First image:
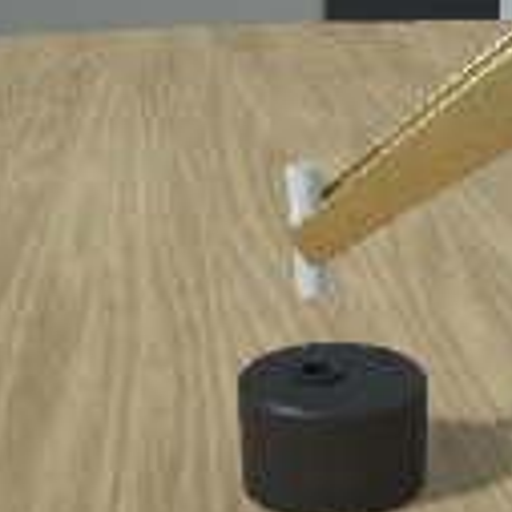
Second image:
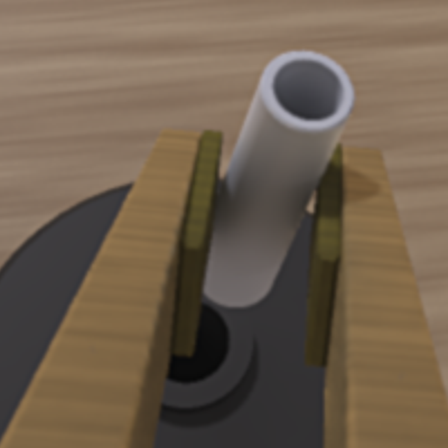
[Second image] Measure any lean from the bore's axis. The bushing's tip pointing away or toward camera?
toward

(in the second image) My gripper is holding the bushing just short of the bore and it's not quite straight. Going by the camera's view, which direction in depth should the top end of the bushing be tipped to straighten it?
Toward the camera

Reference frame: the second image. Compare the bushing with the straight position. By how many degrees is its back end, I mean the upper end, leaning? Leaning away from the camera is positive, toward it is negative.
+6°

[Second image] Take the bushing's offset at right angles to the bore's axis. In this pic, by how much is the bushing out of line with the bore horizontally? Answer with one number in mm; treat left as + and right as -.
-3.6 mm

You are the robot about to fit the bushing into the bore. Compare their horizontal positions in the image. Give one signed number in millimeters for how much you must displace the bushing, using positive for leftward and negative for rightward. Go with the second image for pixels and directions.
+3.6 mm

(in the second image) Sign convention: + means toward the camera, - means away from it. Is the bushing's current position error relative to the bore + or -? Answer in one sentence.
The error is -.

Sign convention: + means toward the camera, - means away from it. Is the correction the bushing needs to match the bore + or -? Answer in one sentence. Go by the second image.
The correction is +.

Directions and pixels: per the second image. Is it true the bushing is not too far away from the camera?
No

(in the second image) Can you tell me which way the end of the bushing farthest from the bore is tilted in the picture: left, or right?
Right
